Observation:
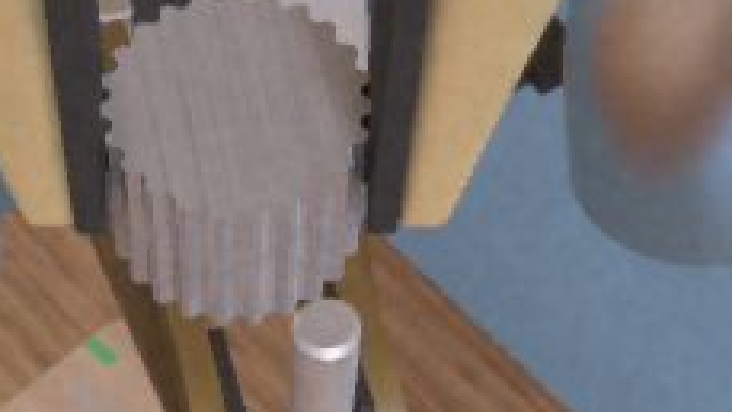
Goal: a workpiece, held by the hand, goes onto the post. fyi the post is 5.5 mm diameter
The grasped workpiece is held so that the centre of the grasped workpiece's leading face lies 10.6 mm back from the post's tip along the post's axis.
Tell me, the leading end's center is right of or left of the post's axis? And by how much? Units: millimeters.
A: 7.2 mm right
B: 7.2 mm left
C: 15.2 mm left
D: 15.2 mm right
B
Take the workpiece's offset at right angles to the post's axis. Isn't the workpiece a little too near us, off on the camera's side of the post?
No
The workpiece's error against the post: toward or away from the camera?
Away
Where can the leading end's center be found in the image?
(236, 216)
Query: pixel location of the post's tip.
(326, 324)
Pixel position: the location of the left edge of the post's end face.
(299, 323)
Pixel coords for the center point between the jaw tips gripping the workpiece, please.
(235, 172)
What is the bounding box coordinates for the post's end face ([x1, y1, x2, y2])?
[299, 300, 354, 348]
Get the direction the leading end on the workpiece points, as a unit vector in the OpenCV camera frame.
[0.00, 0.41, 0.91]
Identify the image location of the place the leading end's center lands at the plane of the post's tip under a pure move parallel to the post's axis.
(236, 290)
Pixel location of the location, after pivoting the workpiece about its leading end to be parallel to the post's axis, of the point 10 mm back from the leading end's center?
(236, 136)
